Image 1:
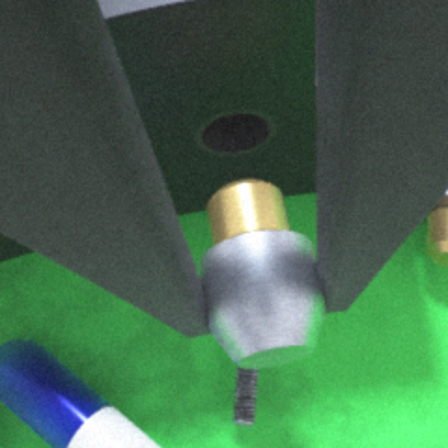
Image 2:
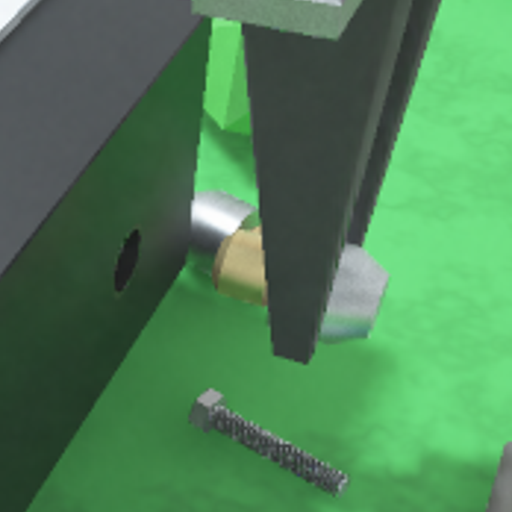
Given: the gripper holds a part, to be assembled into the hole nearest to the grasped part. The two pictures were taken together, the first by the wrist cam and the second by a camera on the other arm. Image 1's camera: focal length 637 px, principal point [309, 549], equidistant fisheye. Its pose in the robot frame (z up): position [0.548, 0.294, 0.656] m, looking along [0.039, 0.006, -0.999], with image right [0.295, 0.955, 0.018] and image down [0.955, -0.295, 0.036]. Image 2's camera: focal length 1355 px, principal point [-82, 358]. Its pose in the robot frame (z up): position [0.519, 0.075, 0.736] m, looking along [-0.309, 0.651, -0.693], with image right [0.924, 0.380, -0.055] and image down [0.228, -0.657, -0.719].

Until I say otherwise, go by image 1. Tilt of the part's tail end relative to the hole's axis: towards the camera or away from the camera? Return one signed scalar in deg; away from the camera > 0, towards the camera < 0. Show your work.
Tip at [242, 192]
30 mm back along its center line: [271, 335]
If it were straight, that would be at [266, 335]
The difference has a component of 1.5 px away from the camera
At about 1.66 px/mm, that's 1.5 / 1.66 = 0.9 mm
Its tail end leans asin(0.9 / 30) = 2° that way, so its tip points towards the camera
So: 2
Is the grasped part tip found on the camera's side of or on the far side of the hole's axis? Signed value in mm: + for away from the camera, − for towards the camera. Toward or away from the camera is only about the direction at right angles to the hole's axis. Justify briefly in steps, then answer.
Image 1: tip at [242, 192], hole at [235, 133]
Image 2: tip at [219, 258], hole at [127, 260]
Let g be the gap along the axis, d the offset away from image 1's camera, and s the offset to the right in image 1
s ≈ -0.7 mm
In image 1 it looks 11.9 mm out along the axis: 0.81 g + 0.59 d = 11.9
In image 2 it looks -6.2 mm across the axis (down is positive): 0.74 d - 0.67 s = -6.2
Solving: g = 21.3 mm, d = -9.0 mm
So: -9.0
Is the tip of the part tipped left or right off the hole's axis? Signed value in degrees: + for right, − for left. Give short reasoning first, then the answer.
Tip at [242, 192]
30 mm back along its center line: [271, 335]
If it were straight, that would be at [266, 335]
The difference has a component of 4.2 px right
At about 5.63 px/mm, that's 4.2 / 5.63 = 0.7 mm
Its tail end leans asin(0.7 / 30) = 1° that way, so its tip points left
So: -1
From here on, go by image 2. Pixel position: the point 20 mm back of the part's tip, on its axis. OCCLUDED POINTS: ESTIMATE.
[311, 286]
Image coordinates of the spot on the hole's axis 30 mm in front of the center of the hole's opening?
[256, 300]
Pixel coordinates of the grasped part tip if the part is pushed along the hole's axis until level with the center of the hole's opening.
[128, 231]
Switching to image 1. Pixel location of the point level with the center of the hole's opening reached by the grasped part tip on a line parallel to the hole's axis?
[228, 110]
